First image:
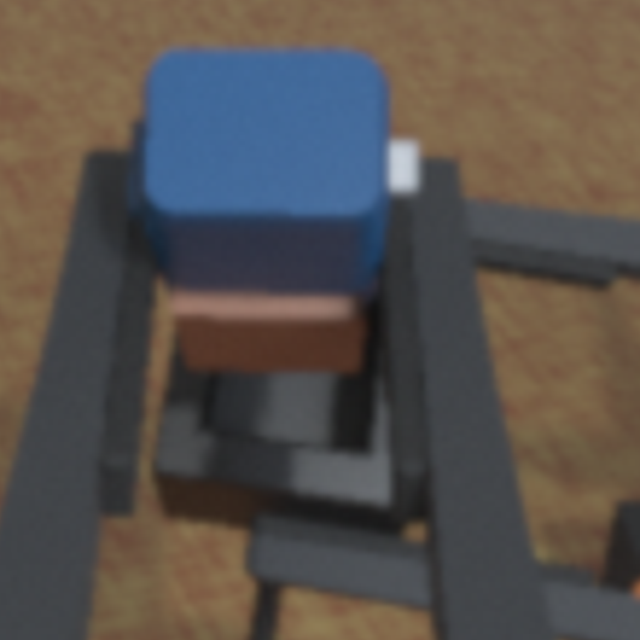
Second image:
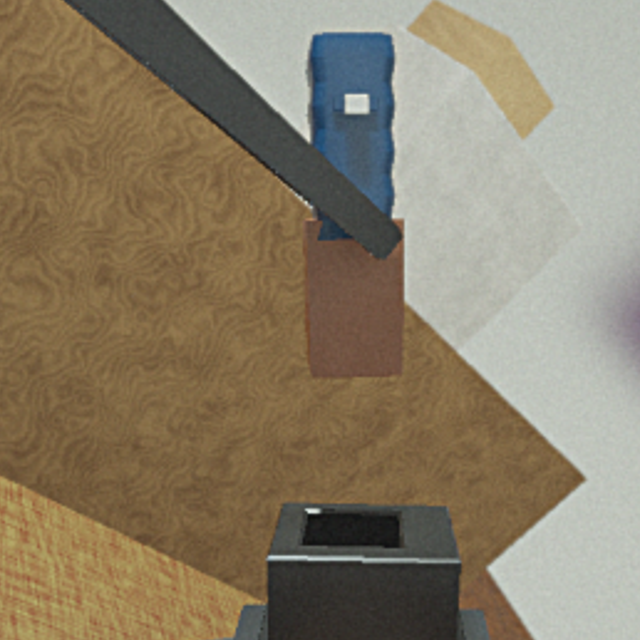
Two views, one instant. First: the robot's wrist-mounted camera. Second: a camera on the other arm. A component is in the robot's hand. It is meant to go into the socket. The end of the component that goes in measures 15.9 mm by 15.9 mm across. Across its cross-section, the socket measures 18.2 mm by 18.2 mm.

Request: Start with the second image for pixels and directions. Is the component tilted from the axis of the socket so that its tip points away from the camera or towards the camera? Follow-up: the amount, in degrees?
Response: Towards, 1°
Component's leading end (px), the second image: [352, 369]

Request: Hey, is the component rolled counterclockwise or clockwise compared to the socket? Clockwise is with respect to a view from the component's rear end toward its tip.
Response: Counterclockwise
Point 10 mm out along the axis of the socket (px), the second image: [353, 477]
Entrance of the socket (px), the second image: [352, 527]
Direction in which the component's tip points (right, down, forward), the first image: [0.04, 0.35, 0.94]
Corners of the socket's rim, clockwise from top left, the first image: [225, 264], [387, 287], [367, 451], [200, 426]
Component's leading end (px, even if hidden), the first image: [274, 290]
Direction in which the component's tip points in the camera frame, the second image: [0.01, 0.93, 0.36]
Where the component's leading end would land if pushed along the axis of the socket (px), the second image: [350, 522]

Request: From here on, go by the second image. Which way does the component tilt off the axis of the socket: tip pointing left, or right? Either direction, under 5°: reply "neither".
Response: neither

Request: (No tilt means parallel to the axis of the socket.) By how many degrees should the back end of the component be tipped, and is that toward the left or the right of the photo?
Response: 2°, toward the right.
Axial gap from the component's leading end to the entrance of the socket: 0.0295 m
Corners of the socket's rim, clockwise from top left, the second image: [308, 509], [398, 511], [401, 546], [301, 544]
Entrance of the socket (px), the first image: [295, 356]

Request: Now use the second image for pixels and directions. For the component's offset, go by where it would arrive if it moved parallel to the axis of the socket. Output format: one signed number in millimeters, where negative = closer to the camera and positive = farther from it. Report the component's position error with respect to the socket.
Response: 2.4

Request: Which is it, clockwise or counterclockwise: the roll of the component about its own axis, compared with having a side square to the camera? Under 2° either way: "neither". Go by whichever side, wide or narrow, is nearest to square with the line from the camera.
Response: Counterclockwise
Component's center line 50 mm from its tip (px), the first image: [264, 137]

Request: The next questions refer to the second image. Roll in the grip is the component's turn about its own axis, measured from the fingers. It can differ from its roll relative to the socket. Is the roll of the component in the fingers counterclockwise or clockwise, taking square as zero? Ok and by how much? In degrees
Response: 0°
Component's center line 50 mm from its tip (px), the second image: [348, 55]
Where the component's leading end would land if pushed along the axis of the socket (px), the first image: [272, 356]

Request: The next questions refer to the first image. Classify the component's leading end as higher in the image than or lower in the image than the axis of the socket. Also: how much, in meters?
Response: 0.0000 m
